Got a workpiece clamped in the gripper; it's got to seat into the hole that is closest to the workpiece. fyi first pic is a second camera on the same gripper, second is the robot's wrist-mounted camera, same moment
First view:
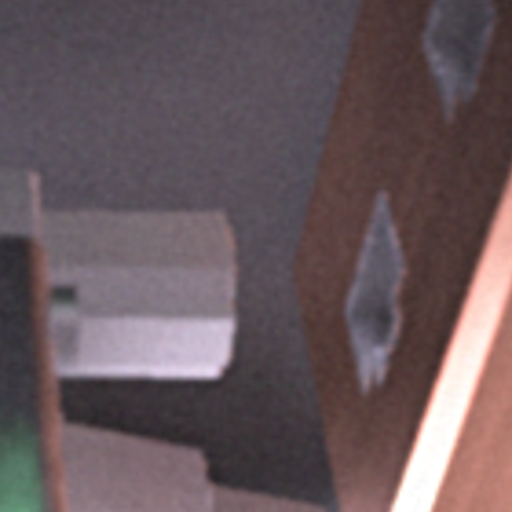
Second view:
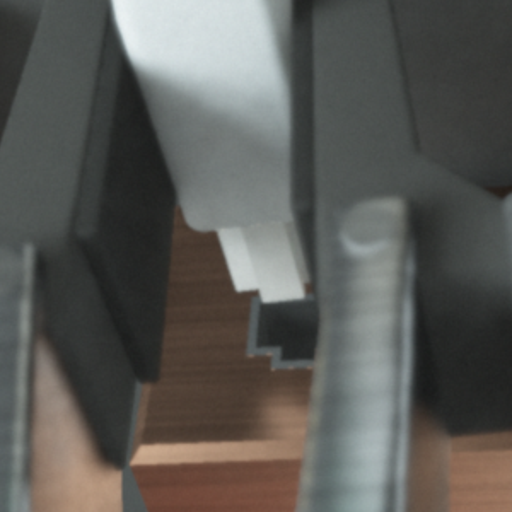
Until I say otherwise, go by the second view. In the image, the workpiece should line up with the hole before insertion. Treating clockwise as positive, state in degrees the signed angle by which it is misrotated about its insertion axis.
-3°

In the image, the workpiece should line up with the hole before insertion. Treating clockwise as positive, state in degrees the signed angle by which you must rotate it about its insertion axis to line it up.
+3°

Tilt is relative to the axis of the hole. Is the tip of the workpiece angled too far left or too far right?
Too far right

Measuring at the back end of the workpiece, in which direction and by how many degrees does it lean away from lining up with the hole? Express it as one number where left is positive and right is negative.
+2°
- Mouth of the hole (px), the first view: (373, 290)
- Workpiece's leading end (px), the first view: (224, 295)
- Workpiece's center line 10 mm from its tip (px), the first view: (98, 293)
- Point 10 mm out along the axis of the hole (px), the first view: (249, 286)
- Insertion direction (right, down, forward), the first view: [1.00, 0.04, 0.04]
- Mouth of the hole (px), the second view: (303, 323)
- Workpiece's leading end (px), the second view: (284, 265)
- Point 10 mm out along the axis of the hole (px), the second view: (292, 273)
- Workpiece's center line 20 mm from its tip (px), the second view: (252, 152)
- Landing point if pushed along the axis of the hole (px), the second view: (298, 325)
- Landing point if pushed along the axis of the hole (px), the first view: (372, 300)

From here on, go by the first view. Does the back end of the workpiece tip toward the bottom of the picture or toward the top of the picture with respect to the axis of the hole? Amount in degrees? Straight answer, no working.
1 degree down

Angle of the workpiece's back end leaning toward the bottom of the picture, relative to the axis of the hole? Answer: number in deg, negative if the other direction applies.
1
